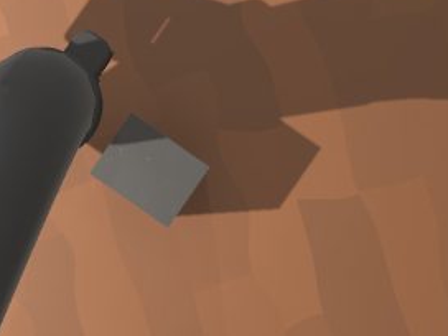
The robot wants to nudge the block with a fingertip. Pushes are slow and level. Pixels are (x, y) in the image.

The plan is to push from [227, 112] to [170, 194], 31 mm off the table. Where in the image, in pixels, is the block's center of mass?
[149, 167]

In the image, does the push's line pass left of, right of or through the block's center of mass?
Right of it

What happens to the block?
It slides, and turns clockwise by about 55° (seen from above).
